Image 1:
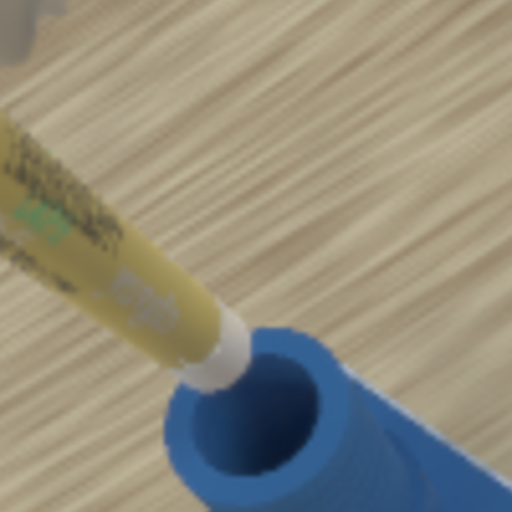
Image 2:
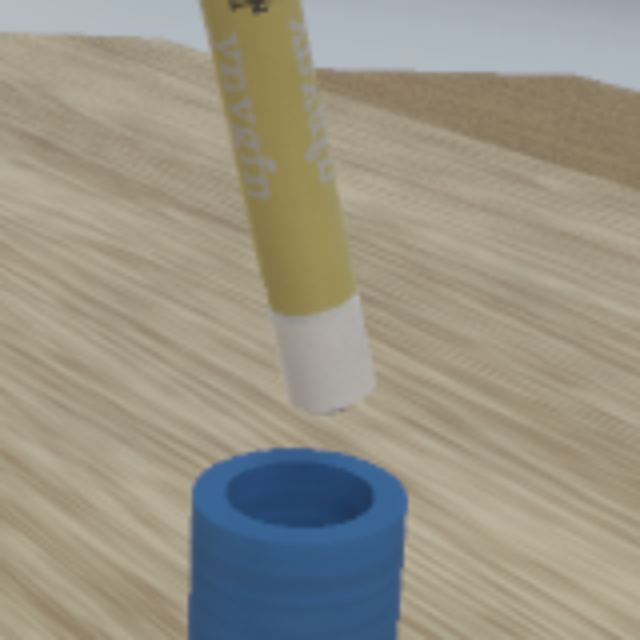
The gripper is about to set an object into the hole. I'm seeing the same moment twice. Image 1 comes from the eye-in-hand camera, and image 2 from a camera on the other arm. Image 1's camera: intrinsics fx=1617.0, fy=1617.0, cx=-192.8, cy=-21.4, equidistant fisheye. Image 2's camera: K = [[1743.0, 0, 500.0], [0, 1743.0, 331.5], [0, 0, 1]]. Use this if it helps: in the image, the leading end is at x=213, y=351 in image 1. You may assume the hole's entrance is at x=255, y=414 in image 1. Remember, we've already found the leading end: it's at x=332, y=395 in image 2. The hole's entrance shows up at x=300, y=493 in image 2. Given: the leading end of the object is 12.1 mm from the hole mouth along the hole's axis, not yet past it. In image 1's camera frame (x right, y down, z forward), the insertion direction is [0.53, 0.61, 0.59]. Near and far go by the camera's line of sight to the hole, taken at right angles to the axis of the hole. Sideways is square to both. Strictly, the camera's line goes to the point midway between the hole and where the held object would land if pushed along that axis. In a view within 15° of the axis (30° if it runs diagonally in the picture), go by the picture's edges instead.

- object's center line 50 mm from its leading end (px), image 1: x=70, y=240
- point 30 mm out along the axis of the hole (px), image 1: x=173, y=309
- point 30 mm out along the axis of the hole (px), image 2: x=312, y=259
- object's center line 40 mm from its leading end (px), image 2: x=267, y=81
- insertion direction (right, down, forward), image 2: [-0.09, 0.93, 0.35]
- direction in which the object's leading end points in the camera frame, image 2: [0.14, 0.88, 0.46]
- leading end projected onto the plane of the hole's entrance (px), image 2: x=327, y=486
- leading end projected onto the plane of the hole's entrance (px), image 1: x=244, y=391
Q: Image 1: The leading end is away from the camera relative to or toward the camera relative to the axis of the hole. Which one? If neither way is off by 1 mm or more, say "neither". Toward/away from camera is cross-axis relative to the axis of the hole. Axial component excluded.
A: away
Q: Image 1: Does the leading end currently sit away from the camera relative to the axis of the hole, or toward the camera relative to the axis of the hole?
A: away
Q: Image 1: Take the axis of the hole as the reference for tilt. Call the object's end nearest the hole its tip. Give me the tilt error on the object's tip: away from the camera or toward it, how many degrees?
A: Away from the camera, 13°
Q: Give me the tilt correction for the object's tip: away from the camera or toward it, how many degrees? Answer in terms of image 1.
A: Toward the camera, 13°
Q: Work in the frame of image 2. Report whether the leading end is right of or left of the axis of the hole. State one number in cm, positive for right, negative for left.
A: 0.3
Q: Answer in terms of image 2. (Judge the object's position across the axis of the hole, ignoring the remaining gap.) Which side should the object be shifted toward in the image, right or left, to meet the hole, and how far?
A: Left, 3 mm
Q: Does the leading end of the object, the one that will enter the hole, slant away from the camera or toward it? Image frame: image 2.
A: away
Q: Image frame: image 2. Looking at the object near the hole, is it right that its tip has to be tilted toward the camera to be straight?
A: Yes
